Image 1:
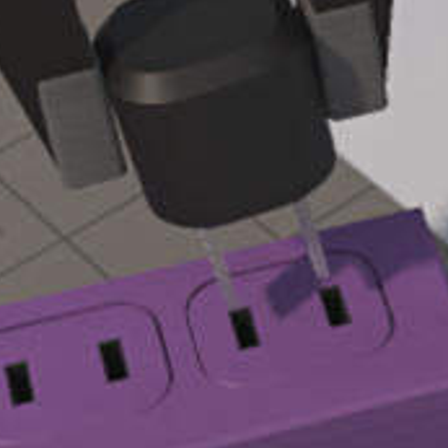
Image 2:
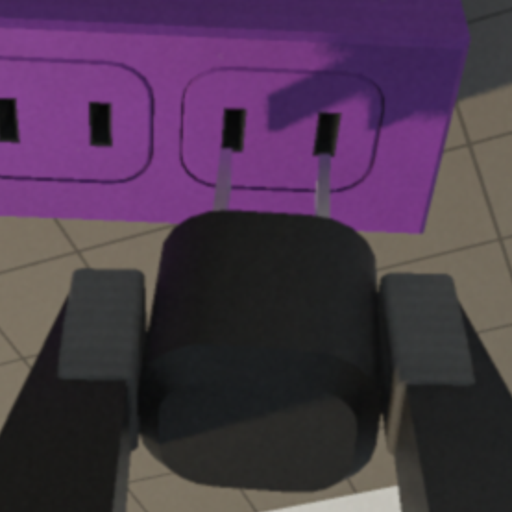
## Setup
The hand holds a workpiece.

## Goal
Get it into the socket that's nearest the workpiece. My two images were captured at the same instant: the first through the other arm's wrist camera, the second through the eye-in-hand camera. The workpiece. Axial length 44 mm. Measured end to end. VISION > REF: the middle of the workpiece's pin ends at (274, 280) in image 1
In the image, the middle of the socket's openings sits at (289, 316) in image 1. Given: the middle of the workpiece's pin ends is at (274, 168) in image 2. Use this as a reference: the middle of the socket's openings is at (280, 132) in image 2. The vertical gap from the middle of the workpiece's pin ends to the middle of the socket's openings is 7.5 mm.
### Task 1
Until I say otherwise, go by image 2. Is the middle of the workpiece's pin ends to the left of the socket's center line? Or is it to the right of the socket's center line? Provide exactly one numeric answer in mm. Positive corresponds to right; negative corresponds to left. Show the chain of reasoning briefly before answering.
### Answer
Tip at (274, 168), socket at (280, 132)
Gap along the axis ≈ 7.5 mm
Pushed straight in, it lands at (273, 131)
Its miss has a component of 7.1 px left
Scale that way ≈ 7.37 px/mm
Offset = 7.1 / 7.37 = 1.0 mm
=> -1.0
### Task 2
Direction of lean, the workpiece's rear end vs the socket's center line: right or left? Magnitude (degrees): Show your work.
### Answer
Tip at (274, 168)
30 mm back along its center line: (263, 336)
If it were straight, that would be at (281, 348)
The difference has a component of 17.4 px left
At about 8.97 px/mm, that's 17.4 / 8.97 = 1.9 mm
Its rear end leans asin(1.9 / 30) = 4° that way, so its tip points right
=> Left, 4°
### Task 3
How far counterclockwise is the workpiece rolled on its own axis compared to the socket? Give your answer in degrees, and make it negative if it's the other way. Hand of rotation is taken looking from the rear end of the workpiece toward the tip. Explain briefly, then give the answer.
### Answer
Across its tip, its midline runs from (220, 165) to (328, 172)
Matched to the socket, that would run from (220, 163) to (328, 173)
So it's rolled about 2° counterclockwise
=> 2
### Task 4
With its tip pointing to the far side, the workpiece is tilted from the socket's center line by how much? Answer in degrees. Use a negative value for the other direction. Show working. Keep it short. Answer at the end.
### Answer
Tip at (274, 168)
30 mm back along its center line: (263, 336)
If it were straight, that would be at (281, 348)
The difference has a component of 11.6 px to the near side
At about 5.71 px/mm, that's 11.6 / 5.71 = 2.0 mm
Its rear end leans asin(2.0 / 30) = 4° that way, so its tip points to the far side
=> 4
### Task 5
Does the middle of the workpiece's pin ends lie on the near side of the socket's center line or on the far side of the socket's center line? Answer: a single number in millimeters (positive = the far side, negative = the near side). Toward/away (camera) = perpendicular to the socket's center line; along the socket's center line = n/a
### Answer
-0.2
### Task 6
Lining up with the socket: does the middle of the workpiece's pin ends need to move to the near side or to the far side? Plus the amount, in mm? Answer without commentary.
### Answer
Far side, 0.2 mm
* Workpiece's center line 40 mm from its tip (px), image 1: (200, 47)
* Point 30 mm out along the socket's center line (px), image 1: (257, 157)
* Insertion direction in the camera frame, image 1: [-0.01, 0.64, 0.77]
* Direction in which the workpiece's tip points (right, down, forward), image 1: [0.08, 0.66, 0.75]
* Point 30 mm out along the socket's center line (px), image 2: (287, 299)
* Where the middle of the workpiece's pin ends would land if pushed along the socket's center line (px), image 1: (282, 318)
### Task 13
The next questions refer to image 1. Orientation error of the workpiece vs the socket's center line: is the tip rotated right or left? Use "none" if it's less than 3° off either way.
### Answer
Right
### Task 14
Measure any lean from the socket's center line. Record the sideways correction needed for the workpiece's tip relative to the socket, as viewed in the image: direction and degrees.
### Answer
Left, 4°
